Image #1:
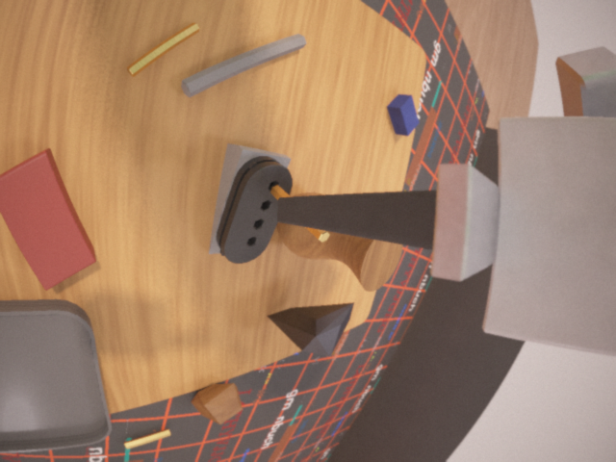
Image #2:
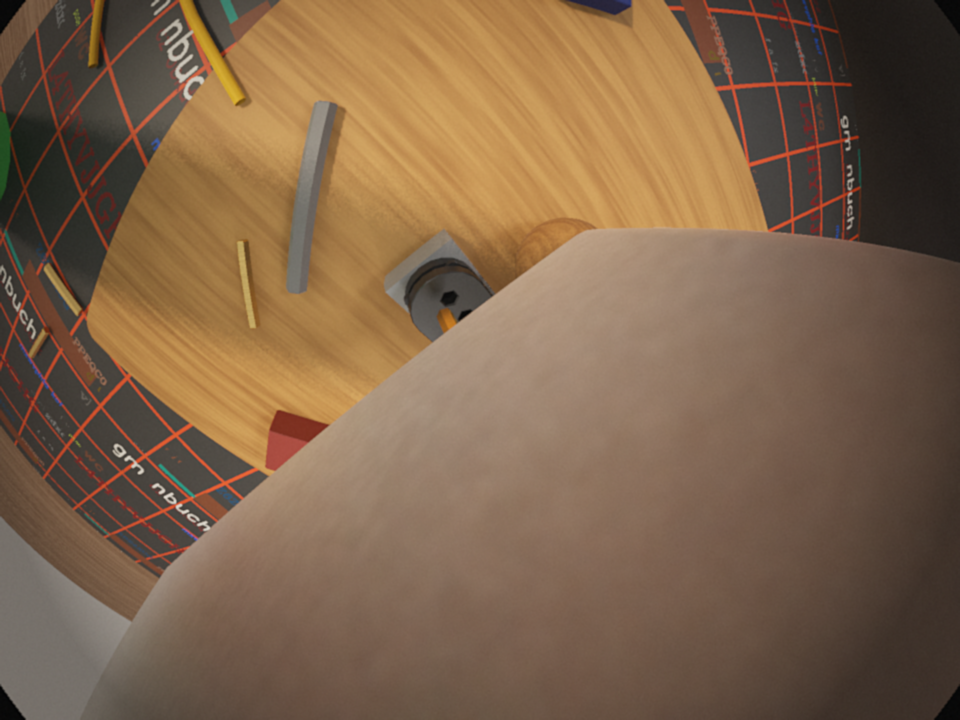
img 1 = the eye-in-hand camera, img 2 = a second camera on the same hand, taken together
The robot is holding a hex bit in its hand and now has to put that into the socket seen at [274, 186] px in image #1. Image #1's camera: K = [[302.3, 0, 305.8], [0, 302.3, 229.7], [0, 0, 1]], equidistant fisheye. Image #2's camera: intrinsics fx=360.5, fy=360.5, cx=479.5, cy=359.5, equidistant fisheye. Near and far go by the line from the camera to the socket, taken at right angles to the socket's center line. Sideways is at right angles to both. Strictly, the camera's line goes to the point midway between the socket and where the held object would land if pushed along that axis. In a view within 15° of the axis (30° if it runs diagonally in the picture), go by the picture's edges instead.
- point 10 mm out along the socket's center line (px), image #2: [456, 312]
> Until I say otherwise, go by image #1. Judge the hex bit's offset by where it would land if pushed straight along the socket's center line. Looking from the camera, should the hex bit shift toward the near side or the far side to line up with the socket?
Far side
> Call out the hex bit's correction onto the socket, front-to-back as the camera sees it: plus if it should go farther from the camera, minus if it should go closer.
+5 mm
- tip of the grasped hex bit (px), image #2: [444, 314]
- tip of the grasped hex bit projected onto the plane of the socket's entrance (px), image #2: [439, 303]
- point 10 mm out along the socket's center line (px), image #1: [283, 194]
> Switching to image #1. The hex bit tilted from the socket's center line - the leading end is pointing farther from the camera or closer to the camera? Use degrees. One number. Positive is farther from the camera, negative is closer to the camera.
0
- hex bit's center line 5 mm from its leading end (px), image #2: [447, 321]
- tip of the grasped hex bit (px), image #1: [275, 190]
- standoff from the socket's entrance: 7 mm
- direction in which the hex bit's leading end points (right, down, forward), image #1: [-0.57, -0.57, 0.59]
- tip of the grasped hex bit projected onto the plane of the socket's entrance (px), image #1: [268, 183]
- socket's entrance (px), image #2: [449, 298]
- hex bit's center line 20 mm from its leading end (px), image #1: [295, 209]
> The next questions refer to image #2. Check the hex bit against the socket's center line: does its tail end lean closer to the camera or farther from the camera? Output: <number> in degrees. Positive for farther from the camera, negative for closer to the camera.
0
